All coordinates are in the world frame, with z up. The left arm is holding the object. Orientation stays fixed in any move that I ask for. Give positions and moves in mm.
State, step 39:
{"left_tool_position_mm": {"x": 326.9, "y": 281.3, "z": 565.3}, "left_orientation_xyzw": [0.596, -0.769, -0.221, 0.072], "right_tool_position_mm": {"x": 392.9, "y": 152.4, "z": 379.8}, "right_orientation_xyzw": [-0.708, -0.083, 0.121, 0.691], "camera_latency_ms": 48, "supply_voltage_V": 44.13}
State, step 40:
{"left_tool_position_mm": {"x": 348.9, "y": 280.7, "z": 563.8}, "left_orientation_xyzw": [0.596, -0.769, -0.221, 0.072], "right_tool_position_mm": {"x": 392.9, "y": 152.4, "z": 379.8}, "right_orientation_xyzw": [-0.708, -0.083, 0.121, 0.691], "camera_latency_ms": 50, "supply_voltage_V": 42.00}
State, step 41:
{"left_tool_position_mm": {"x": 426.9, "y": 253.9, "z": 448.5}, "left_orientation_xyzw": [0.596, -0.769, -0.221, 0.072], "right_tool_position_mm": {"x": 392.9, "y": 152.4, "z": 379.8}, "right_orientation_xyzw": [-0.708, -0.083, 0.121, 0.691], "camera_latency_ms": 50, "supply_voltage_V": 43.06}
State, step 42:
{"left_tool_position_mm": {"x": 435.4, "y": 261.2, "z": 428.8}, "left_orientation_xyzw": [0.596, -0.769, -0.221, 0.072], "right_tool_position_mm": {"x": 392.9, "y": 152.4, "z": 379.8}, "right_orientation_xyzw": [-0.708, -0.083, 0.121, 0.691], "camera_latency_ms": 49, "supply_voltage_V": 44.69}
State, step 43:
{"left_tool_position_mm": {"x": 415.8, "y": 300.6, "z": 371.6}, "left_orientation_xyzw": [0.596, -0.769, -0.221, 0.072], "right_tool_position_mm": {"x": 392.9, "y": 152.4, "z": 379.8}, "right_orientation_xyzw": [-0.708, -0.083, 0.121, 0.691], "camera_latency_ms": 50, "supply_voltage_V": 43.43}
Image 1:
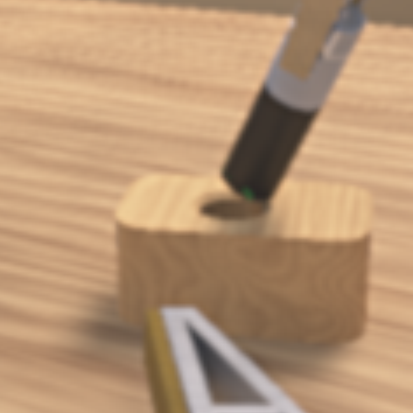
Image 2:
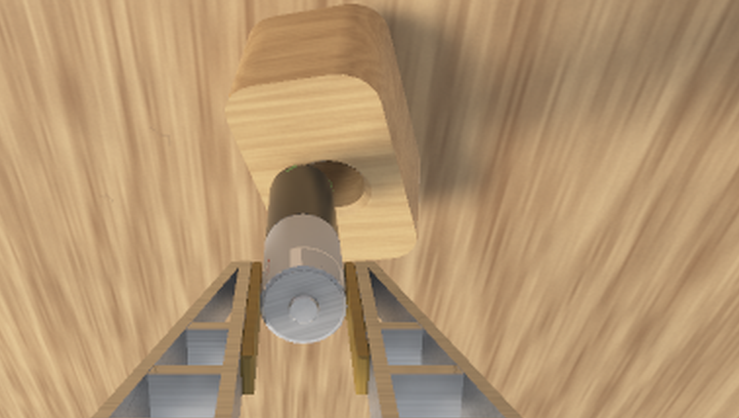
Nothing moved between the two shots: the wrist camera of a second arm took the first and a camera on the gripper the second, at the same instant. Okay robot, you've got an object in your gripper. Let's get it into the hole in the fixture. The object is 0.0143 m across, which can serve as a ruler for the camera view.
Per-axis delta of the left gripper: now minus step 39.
{"x": 88.9, "y": 19.3, "z": -193.7}
